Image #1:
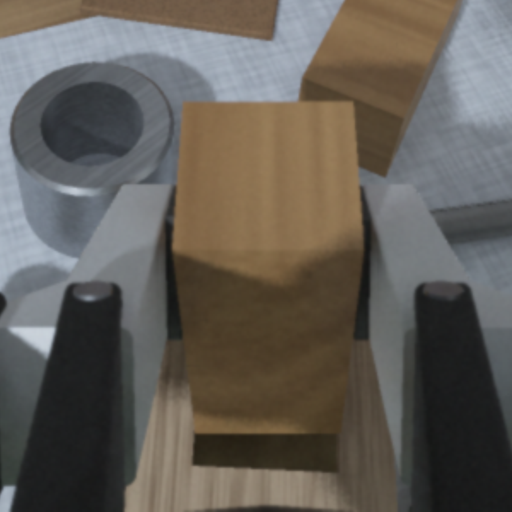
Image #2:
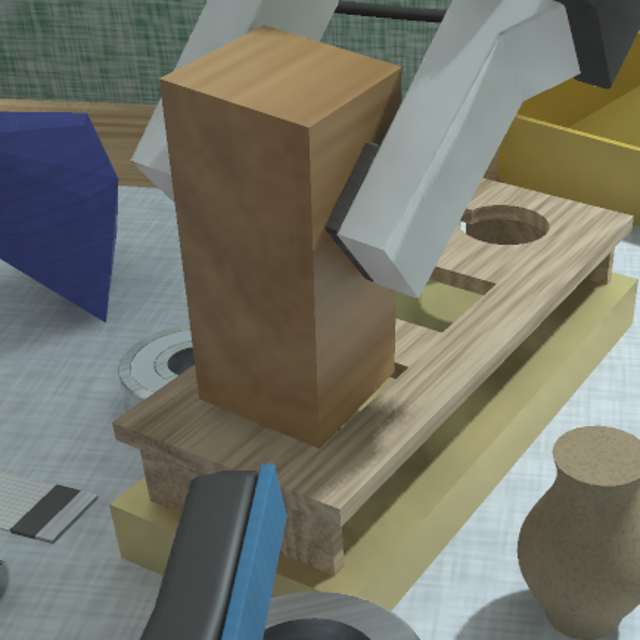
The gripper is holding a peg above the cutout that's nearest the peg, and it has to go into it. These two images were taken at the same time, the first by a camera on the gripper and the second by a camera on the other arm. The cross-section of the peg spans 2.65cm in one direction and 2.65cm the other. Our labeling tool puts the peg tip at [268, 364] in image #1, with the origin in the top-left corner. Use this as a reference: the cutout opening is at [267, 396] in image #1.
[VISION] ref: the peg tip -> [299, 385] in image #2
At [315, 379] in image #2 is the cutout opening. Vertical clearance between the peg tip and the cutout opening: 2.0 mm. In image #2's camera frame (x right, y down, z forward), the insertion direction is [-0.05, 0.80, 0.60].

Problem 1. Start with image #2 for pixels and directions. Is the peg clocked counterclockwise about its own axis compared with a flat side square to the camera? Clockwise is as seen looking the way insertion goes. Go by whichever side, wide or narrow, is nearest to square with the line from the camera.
No
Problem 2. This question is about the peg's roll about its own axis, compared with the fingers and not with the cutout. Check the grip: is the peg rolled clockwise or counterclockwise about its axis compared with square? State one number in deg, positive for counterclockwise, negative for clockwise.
0
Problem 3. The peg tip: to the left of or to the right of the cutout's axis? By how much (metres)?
Left, 0.0031 m
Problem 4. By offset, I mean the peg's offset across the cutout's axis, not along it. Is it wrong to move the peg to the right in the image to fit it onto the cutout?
No
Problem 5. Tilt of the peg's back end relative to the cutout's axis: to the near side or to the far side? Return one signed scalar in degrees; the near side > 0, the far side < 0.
5
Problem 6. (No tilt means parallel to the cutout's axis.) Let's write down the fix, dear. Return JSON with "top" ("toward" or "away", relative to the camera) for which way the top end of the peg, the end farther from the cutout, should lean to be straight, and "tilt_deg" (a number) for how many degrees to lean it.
{"top": "away", "tilt_deg": 5}
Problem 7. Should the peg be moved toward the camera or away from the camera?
away from the camera
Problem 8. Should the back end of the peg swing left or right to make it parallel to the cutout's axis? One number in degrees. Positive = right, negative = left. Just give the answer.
-2
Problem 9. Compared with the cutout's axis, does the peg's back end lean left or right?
Right
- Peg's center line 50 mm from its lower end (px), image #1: [268, 218]
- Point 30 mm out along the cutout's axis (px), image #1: [282, 328]
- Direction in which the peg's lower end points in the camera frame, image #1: [0.00, 0.68, 0.73]
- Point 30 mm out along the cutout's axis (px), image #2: [304, 241]
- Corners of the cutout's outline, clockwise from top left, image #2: [216, 393], [299, 331], [409, 366], [333, 435]
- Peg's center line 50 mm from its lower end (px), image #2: [288, 145]
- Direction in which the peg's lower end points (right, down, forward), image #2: [-0.10, 0.74, 0.66]
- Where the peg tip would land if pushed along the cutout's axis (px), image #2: [300, 393]
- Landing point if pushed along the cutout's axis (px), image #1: [267, 368]
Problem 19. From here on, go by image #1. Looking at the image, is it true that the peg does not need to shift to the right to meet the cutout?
No
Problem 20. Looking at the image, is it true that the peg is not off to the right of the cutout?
Yes
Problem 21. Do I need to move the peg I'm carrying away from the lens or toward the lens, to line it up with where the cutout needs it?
I need to move it toward the lens.
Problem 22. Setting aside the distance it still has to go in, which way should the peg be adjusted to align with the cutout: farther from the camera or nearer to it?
Nearer
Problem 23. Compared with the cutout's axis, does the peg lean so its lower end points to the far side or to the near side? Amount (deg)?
Near side, 2°
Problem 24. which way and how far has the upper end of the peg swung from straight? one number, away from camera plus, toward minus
+2°
